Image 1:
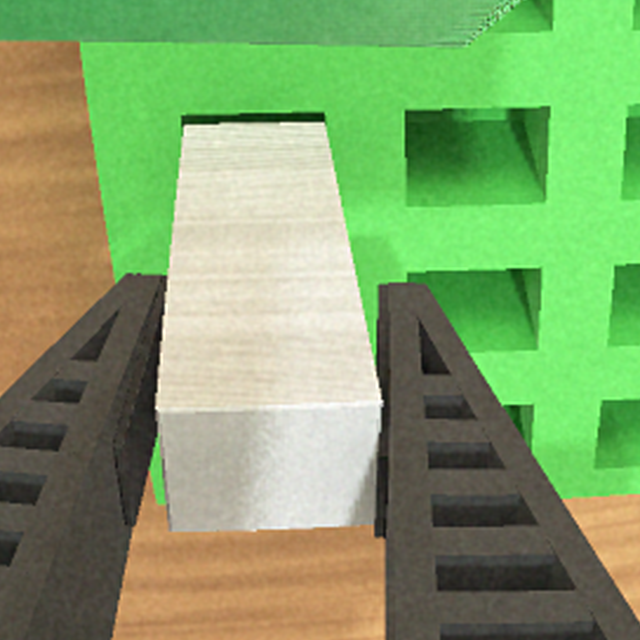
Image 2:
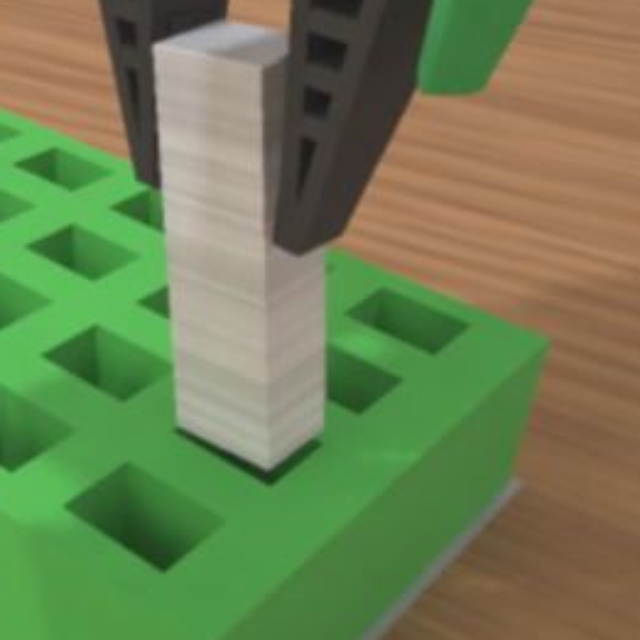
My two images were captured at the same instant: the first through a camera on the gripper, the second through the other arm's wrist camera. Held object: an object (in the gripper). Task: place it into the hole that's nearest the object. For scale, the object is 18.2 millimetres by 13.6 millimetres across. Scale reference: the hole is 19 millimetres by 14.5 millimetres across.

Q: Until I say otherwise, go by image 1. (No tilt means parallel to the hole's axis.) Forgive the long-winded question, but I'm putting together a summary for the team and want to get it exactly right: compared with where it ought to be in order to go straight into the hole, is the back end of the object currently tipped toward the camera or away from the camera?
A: Toward
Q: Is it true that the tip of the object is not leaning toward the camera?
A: Yes
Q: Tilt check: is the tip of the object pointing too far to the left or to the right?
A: left
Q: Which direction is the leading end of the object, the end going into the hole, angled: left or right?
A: left
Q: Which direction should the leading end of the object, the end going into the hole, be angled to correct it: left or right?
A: right
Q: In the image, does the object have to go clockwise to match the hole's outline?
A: No.
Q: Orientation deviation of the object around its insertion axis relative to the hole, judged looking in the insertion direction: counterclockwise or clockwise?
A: clockwise
